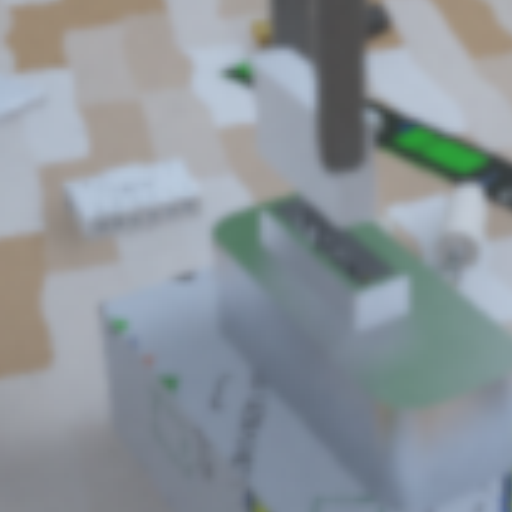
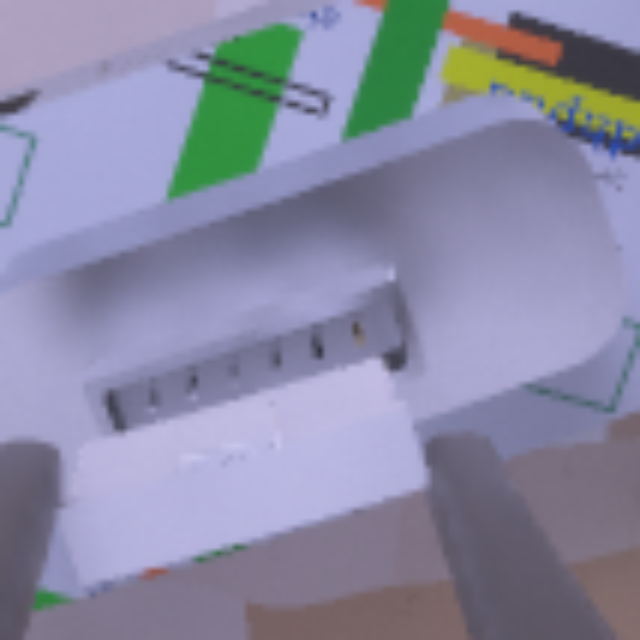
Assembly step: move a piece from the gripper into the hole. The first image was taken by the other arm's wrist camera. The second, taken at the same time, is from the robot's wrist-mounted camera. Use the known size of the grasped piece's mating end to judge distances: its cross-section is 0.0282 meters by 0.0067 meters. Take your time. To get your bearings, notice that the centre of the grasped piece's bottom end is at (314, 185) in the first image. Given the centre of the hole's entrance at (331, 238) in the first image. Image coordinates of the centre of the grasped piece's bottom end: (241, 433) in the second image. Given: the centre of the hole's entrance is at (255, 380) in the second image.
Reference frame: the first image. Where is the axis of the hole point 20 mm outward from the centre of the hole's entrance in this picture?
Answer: (328, 129)
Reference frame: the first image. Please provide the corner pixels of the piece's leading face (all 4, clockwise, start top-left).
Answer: (256, 154), (291, 144), (377, 218), (339, 230)
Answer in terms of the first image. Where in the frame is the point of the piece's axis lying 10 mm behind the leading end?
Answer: (312, 129)
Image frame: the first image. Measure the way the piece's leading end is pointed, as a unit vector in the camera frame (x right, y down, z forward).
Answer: [0.00, 0.89, 0.46]
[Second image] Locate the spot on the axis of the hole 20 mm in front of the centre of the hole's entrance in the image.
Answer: (259, 446)
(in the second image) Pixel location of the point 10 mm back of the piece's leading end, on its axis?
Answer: (242, 469)
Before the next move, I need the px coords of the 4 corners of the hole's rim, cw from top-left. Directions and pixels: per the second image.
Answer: (100, 393), (387, 298), (411, 365), (126, 459)
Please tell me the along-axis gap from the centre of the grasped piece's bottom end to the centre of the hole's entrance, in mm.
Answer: 10
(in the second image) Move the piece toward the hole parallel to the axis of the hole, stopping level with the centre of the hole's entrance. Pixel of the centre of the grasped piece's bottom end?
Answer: (241, 403)
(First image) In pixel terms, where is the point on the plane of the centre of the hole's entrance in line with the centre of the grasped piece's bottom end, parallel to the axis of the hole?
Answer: (316, 236)
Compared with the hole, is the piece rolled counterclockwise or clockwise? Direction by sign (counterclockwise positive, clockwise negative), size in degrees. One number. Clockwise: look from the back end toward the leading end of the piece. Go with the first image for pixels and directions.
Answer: -2
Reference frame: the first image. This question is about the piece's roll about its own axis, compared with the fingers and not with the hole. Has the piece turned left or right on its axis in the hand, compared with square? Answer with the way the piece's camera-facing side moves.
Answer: right
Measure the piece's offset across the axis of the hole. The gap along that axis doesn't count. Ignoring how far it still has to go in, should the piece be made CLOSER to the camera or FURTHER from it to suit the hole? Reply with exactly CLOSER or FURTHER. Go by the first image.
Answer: CLOSER
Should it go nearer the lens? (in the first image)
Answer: Yes
